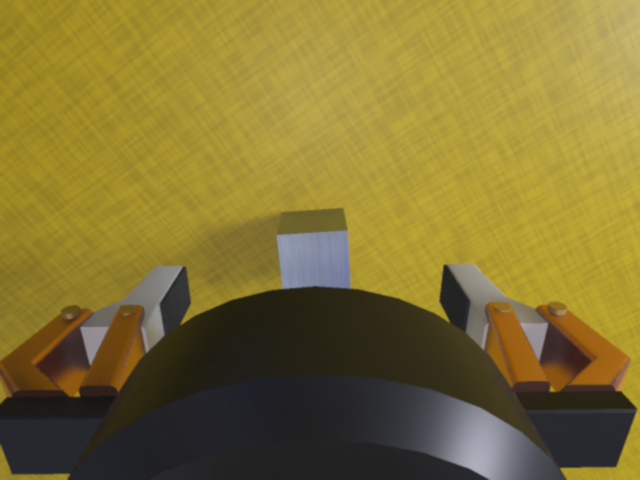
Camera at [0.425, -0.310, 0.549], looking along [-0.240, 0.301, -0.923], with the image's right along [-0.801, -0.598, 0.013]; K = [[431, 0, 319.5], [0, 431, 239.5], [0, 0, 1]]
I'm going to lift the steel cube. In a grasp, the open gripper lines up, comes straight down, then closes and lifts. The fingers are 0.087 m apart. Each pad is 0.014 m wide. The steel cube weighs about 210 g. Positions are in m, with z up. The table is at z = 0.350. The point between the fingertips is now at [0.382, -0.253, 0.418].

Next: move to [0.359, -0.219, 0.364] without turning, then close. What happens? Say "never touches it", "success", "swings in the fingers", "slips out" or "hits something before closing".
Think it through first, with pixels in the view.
Open fingertips: [225, 305] and [400, 304]
Their height above the table: 0.014 m
Way in: clear.
Between the pads: nothing. They close 0.007 m to the side of it.
Answer: never touches it
